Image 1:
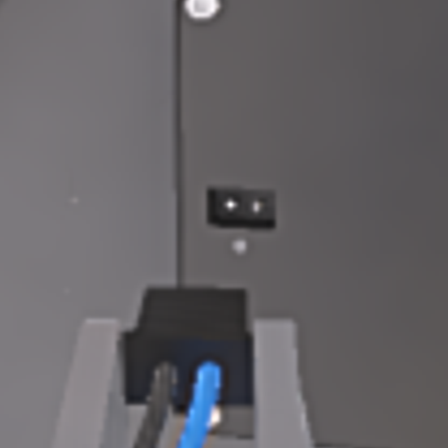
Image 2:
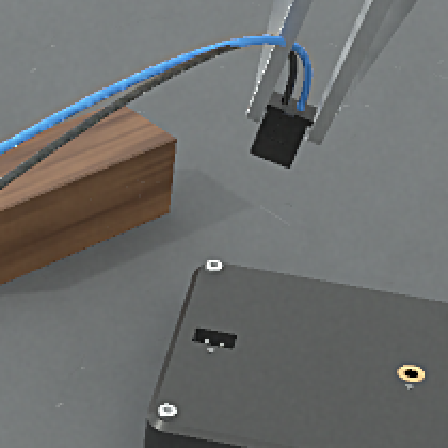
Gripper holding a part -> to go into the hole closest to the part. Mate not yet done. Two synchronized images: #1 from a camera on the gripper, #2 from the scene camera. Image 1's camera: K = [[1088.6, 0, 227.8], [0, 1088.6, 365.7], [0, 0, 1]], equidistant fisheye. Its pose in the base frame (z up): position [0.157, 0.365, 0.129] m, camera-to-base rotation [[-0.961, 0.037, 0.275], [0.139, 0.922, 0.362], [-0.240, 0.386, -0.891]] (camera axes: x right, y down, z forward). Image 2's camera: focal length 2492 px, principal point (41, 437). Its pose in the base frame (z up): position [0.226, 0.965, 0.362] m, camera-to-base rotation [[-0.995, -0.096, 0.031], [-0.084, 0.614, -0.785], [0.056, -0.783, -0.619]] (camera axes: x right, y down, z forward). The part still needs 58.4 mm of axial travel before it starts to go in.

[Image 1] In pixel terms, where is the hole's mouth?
(240, 208)
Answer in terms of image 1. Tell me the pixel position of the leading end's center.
(195, 314)
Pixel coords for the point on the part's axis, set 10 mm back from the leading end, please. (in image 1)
(191, 348)
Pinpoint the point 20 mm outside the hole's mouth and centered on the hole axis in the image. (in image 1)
(209, 243)
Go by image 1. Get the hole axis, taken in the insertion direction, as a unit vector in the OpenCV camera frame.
[0.24, -0.39, 0.89]
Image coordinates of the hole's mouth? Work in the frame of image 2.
(214, 338)
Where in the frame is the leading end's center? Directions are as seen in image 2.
(271, 155)
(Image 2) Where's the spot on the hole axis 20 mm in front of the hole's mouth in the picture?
(221, 278)
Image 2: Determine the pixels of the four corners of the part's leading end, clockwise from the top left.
(253, 141), (293, 156), (289, 169), (248, 153)
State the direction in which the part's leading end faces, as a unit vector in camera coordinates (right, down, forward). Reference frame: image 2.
[-0.27, 0.72, 0.64]
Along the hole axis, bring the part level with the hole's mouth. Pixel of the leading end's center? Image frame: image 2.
(247, 336)
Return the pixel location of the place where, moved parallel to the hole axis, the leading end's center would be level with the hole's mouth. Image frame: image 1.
(292, 190)
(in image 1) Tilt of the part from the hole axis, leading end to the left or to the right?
Left
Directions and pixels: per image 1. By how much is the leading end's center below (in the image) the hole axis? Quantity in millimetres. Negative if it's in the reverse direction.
-4
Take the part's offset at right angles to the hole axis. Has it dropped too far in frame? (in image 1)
No
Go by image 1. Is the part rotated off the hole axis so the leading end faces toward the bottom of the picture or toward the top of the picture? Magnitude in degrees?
0°
